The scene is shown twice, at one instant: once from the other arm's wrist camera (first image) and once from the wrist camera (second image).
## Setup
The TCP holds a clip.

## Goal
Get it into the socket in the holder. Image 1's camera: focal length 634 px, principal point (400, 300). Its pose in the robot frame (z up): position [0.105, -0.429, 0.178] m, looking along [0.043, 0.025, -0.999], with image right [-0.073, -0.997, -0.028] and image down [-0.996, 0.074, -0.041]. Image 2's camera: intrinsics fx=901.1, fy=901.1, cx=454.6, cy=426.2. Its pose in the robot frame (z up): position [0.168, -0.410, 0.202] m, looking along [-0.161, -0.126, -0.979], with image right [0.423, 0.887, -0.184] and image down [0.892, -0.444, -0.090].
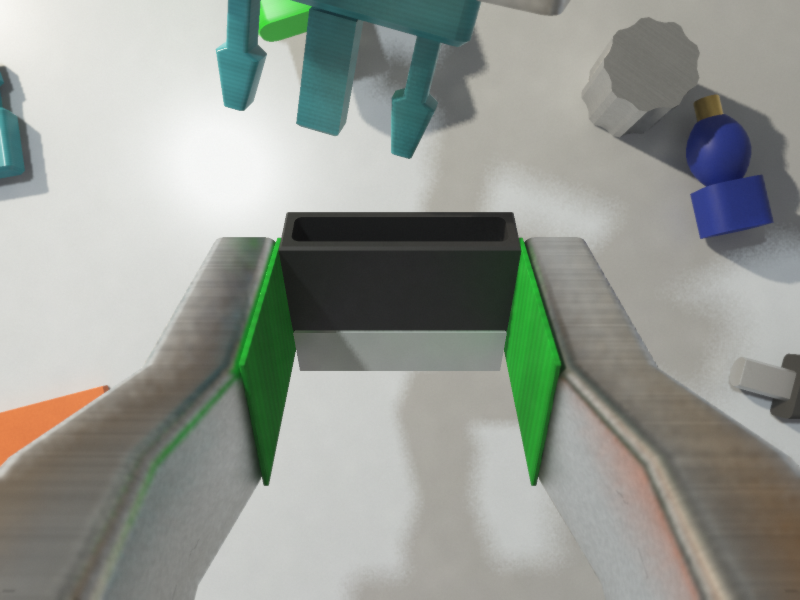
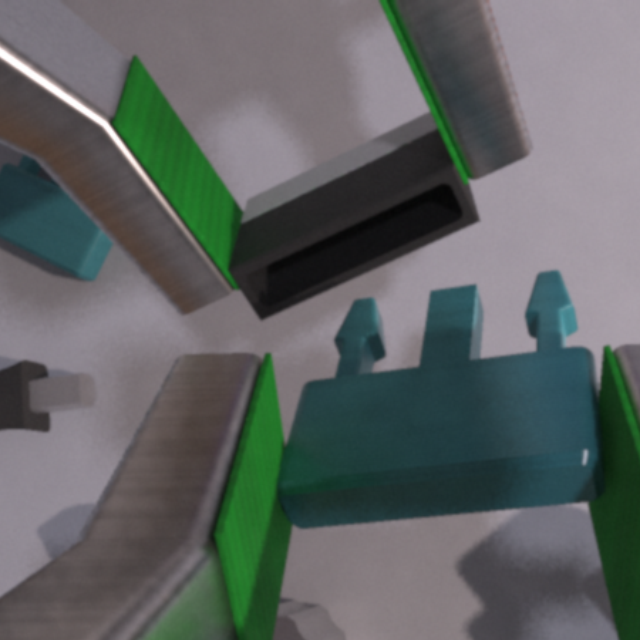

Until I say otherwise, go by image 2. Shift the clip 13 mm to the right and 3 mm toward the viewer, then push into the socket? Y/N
No. That move goes the wrong way. Swing the clip's back end 9.4 degrees to the right and 9.3 degrees toward the viewer, pivoting on its leading end. Twist it 11.0 degrees anticlockwise, as seen from its back end. Shift the clip 13 mm to the left and 3 mm toward the viewer. Then push it straight in.

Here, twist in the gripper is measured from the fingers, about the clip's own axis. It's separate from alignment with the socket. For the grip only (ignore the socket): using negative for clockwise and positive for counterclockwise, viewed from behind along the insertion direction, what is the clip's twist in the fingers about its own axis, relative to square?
12.5°

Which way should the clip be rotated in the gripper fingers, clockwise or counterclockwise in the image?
Clockwise
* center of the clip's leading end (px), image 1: (321, 126)
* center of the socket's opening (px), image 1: (399, 228)
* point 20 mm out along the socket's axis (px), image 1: (399, 103)
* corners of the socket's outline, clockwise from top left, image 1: (295, 216), (504, 216), (509, 241), (290, 241)
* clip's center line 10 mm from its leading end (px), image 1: (331, 56)
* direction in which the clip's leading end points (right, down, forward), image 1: [-0.21, 0.75, 0.63]
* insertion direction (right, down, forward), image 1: [0.00, 0.71, 0.71]
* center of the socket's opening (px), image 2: (353, 246)
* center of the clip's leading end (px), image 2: (457, 299)
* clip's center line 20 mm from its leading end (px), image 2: (445, 403)
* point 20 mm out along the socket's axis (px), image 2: (352, 313)
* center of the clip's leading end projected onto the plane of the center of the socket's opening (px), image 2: (449, 259)
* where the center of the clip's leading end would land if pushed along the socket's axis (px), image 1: (328, 197)

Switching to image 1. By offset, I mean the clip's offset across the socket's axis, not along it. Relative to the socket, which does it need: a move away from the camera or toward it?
toward

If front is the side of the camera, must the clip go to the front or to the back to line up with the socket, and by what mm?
To the front, 8 mm.
